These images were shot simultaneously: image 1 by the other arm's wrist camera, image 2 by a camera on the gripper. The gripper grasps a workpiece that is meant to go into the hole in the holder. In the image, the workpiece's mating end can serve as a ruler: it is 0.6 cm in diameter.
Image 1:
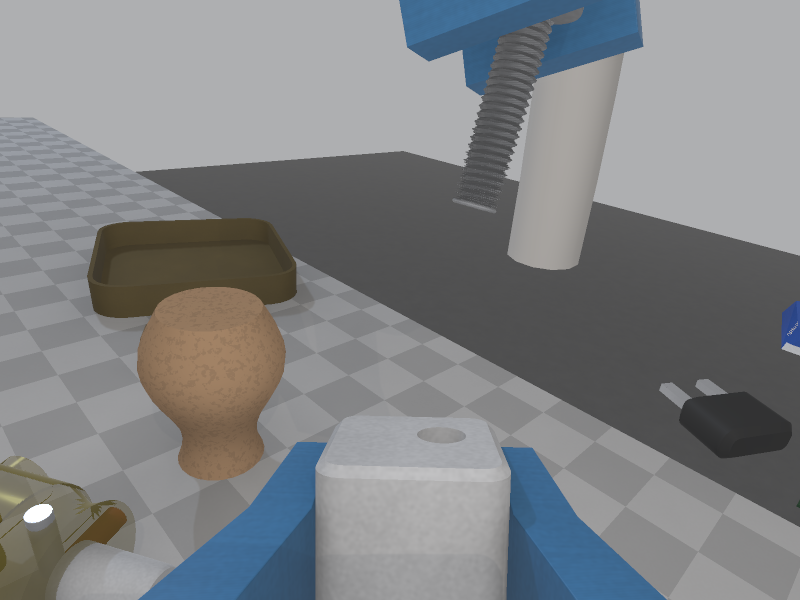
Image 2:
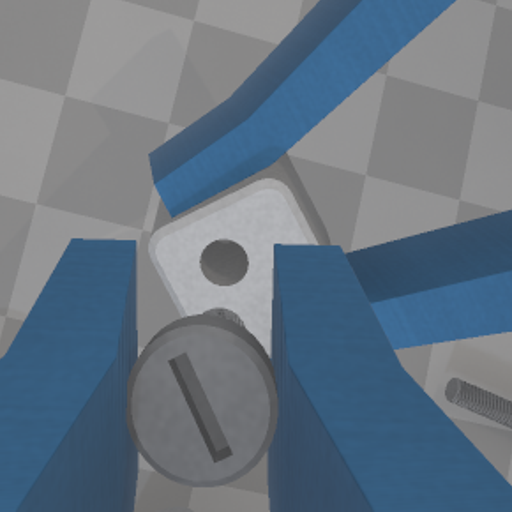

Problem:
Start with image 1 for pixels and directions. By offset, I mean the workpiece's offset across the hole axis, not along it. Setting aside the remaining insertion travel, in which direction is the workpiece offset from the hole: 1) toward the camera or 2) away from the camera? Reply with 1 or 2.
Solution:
1
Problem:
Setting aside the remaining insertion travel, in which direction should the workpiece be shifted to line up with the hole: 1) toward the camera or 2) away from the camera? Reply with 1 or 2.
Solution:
2
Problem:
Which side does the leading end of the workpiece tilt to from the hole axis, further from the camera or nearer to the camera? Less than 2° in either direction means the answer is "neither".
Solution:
Further
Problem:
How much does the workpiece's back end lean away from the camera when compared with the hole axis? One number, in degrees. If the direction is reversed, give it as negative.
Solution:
-5
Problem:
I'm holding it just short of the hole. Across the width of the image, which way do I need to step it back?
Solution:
To the left.
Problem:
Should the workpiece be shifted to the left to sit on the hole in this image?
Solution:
Yes
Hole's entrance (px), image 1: (441,434)
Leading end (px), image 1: (473,207)
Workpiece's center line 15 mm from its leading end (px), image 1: (509,86)
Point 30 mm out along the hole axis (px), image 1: (446,211)
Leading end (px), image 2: (219,336)
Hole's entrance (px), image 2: (224,262)
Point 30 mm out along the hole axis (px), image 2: (221,368)
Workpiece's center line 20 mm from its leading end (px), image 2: (208,376)
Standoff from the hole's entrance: 30.4 mm
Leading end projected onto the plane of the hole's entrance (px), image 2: (223,236)
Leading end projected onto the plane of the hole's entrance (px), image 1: (467,439)
